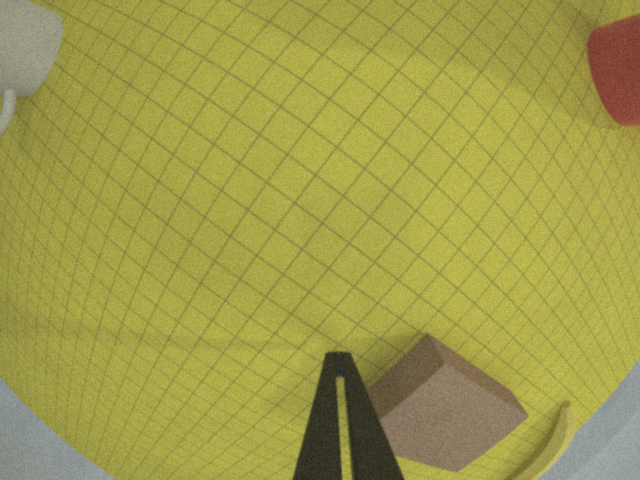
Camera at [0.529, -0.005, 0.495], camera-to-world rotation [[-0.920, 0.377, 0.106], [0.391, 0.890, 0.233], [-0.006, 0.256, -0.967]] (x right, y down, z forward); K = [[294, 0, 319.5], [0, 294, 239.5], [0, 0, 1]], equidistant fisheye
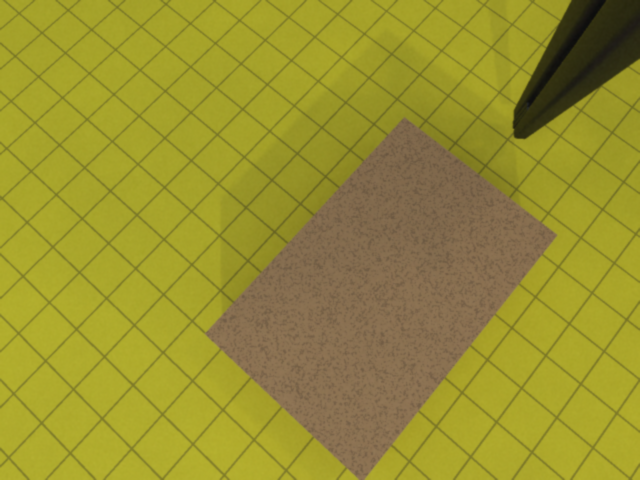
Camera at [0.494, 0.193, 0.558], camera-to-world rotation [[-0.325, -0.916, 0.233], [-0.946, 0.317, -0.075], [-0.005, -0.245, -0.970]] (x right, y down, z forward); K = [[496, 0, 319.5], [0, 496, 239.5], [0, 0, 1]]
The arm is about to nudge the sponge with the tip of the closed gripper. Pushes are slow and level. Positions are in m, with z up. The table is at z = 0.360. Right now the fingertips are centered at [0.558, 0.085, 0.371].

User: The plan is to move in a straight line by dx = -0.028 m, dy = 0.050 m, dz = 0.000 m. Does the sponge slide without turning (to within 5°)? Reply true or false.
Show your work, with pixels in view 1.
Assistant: The push goes from [338, 354] to [411, 395].
In view 1, it goes mostly right.
The center of mass is at [446, 415]. Projected to the push's height, it's at [444, 411].
The push's line passes through the center of mass.
Pushing right, through the center of mass, slides it with almost no turn.
Answer: true

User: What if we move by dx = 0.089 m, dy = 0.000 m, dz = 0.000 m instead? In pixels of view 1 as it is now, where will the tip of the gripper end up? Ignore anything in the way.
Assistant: [202, 391]
